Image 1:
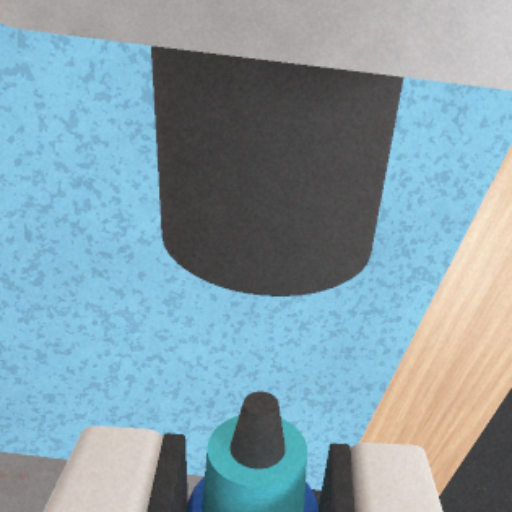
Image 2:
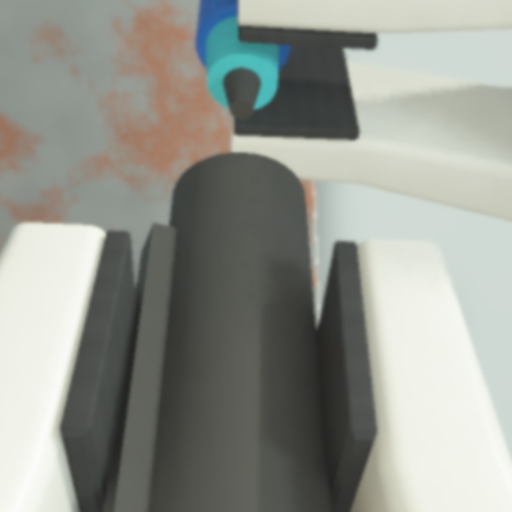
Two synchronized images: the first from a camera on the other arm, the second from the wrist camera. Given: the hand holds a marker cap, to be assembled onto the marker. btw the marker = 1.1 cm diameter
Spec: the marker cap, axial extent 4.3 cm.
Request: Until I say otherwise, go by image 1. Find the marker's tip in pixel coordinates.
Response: (261, 403)
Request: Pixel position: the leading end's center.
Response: (268, 239)
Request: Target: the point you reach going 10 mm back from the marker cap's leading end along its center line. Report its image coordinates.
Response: (277, 105)
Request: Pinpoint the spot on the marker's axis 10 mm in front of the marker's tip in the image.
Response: (267, 316)
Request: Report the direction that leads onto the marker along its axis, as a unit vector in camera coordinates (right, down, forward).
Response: [-0.12, 0.75, 0.65]
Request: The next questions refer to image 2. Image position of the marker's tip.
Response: (241, 109)
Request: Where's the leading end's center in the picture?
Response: (239, 200)
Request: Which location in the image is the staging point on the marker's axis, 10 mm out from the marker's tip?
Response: (240, 158)
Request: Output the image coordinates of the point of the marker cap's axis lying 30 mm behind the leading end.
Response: (236, 439)
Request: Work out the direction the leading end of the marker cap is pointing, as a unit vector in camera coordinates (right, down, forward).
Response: [-0.09, -0.67, 0.73]
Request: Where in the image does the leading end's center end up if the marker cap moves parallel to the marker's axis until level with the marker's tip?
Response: (241, 111)
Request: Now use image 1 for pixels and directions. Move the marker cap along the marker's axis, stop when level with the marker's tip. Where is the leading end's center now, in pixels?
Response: (257, 403)
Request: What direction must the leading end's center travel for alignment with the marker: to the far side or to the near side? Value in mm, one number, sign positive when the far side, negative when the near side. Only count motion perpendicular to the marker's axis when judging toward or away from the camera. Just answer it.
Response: 0
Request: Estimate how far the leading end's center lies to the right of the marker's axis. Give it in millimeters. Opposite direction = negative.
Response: 0
